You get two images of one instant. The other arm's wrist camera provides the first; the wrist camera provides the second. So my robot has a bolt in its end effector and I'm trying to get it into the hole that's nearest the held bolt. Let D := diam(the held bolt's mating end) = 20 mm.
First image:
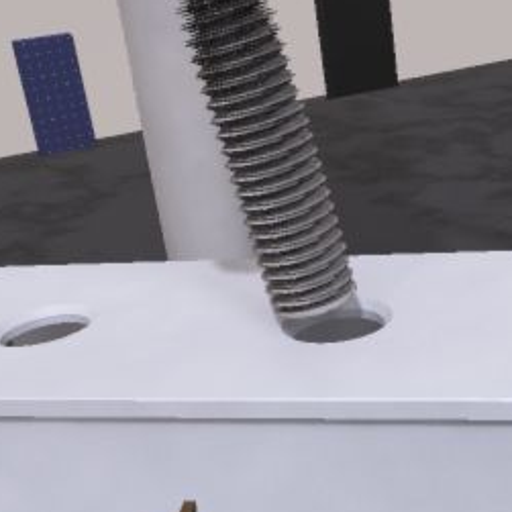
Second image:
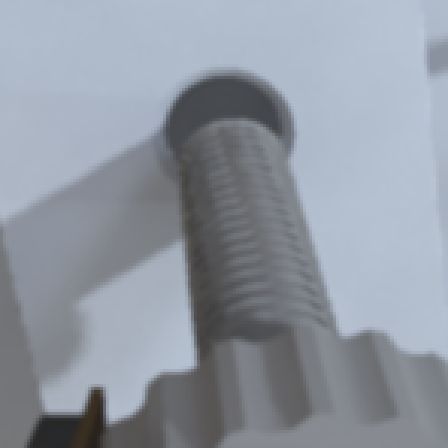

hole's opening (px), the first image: (336, 319)
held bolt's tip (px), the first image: (315, 300)
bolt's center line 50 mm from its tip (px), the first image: (247, 81)
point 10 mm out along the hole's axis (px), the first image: (331, 278)
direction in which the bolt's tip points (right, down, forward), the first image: [0.25, 0.90, 0.37]
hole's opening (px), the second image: (223, 135)
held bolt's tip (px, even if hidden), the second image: (231, 166)
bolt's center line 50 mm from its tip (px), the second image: (267, 345)
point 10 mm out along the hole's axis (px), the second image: (225, 155)
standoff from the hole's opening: 0.005 m
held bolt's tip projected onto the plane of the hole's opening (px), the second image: (230, 156)
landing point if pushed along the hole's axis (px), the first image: (318, 320)
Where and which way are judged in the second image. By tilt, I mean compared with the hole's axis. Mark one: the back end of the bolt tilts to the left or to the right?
right
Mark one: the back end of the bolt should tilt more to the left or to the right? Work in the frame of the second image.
left
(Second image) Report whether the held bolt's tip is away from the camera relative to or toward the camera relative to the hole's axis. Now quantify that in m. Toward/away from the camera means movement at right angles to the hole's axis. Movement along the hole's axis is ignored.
away, 0.004 m
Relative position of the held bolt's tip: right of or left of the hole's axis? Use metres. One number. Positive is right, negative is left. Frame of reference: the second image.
0.001
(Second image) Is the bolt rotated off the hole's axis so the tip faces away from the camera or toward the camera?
toward
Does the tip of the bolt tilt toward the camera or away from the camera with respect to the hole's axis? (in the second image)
toward
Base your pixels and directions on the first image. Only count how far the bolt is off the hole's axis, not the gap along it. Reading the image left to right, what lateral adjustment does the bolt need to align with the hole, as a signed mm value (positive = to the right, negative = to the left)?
+4 mm
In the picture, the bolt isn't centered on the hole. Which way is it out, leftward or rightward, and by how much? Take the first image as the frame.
Leftward, 4 mm
